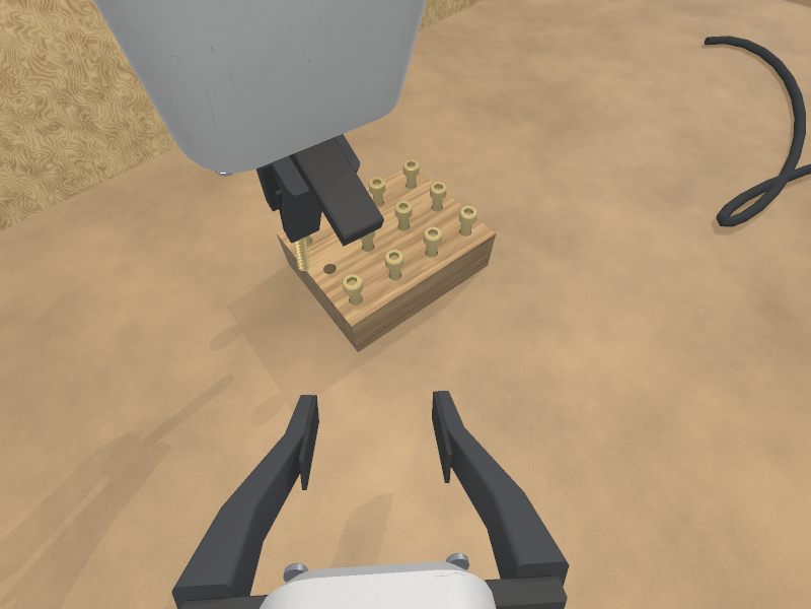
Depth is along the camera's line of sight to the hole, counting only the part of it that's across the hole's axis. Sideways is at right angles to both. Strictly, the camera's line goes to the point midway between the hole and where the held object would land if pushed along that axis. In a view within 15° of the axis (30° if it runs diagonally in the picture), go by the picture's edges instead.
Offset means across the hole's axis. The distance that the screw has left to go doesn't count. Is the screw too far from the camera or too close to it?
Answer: Too close to the camera, by 2.8 mm.
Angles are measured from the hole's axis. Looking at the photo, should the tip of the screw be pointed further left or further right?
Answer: It should be pointed further right.
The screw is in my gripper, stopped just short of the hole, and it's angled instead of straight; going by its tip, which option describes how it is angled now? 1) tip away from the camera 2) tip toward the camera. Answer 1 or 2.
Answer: 2
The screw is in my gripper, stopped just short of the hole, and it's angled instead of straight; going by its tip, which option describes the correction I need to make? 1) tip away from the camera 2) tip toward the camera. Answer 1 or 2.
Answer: 1
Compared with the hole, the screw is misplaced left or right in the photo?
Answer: Left
